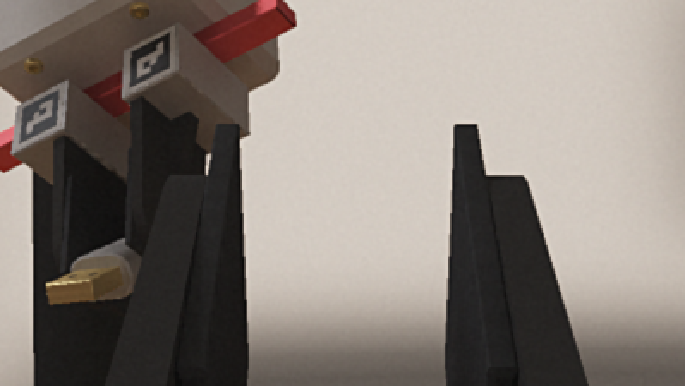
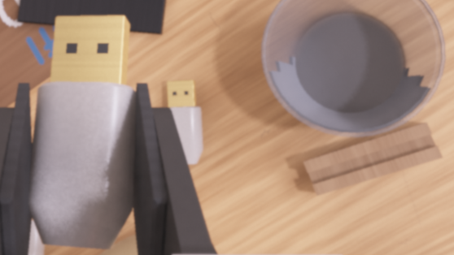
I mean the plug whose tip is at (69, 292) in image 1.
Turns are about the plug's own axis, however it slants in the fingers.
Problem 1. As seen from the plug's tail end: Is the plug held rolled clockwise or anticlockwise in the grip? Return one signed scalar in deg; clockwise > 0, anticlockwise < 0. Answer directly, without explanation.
-15
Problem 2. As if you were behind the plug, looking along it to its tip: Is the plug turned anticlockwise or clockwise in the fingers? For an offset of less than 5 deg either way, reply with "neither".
Anticlockwise
